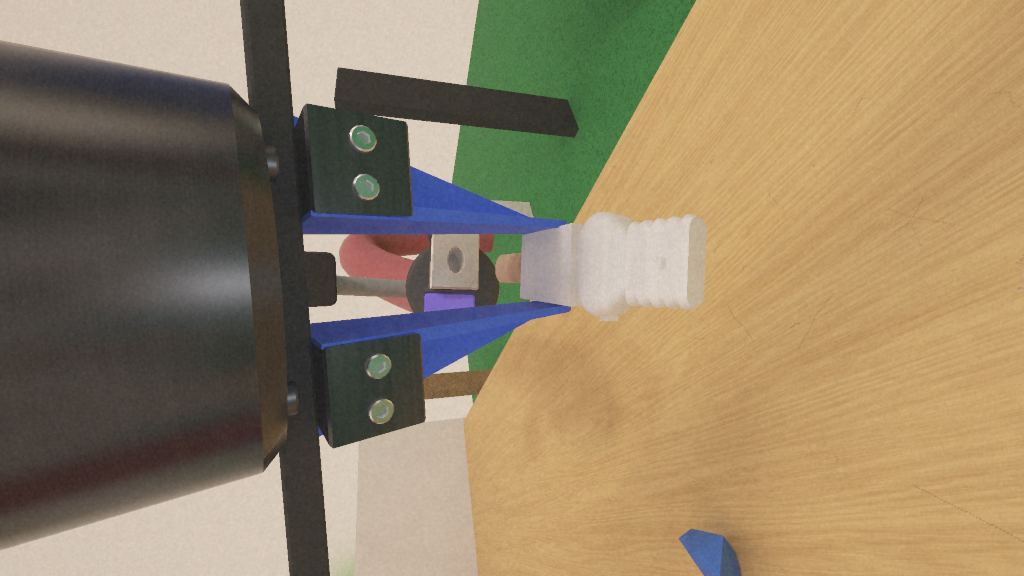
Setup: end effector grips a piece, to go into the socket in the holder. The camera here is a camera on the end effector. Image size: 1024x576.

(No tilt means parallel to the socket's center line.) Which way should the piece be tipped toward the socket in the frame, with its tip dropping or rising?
dropping
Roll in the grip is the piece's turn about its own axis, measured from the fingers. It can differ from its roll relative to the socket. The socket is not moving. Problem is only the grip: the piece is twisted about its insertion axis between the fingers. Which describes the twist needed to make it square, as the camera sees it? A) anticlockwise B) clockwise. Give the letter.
A
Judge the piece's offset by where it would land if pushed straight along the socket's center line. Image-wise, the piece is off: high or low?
Low
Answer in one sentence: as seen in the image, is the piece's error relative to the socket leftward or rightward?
Its error is rightward.
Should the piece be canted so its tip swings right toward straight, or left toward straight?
Right
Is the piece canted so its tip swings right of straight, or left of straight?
Left
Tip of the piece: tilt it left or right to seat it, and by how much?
Right by 21.1°
